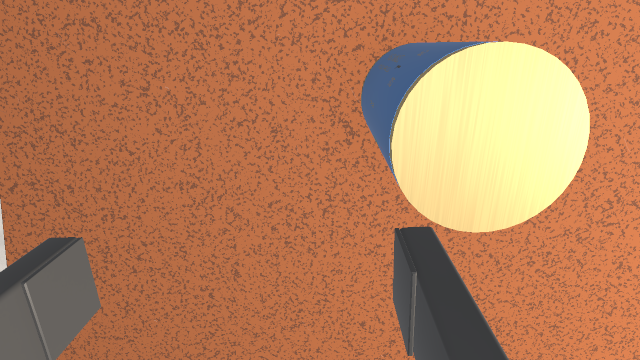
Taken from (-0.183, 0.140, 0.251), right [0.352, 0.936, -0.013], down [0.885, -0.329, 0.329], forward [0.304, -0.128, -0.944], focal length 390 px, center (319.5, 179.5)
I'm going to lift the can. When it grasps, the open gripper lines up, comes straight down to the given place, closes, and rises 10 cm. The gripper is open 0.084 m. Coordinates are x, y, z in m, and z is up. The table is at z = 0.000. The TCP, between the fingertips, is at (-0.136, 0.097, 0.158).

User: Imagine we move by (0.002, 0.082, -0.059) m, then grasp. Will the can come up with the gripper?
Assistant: Yes.
